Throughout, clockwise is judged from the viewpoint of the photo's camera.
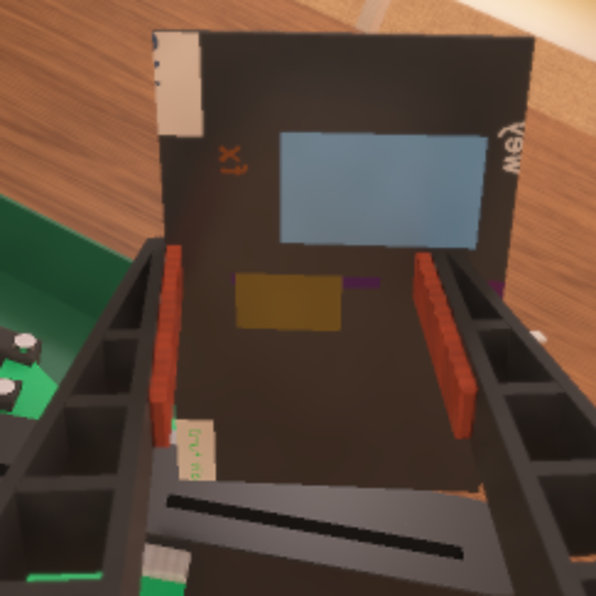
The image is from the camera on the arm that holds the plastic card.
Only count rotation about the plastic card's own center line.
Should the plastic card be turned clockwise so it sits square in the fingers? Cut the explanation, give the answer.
No
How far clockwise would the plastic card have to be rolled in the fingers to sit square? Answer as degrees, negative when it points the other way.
-6
